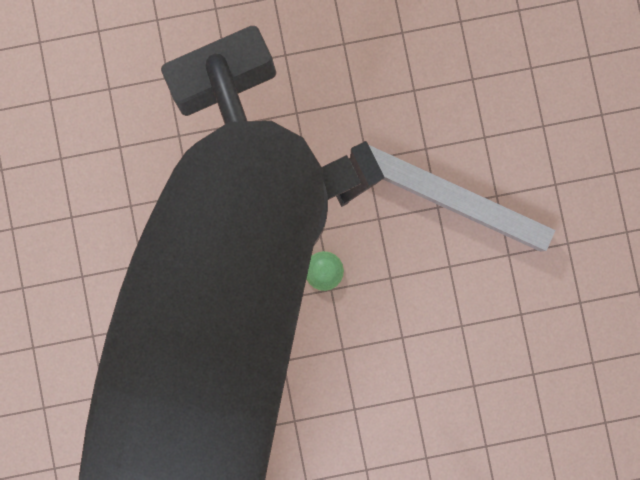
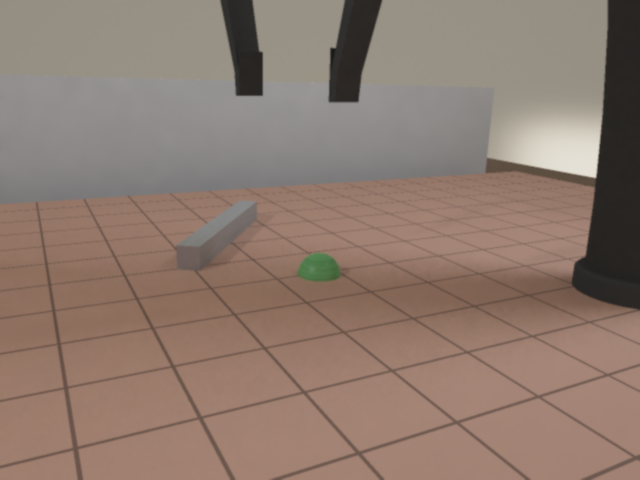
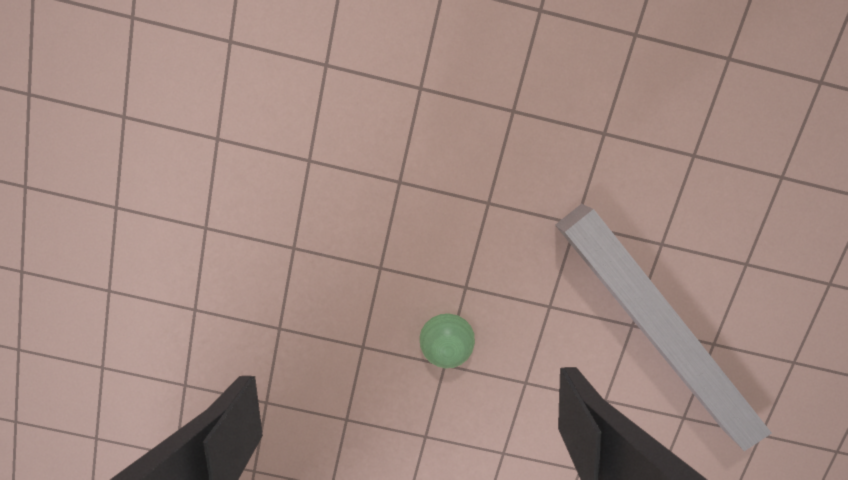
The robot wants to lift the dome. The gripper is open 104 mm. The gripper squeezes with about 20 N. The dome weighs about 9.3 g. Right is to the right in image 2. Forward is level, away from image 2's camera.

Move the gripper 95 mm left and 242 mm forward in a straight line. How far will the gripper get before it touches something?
All the way
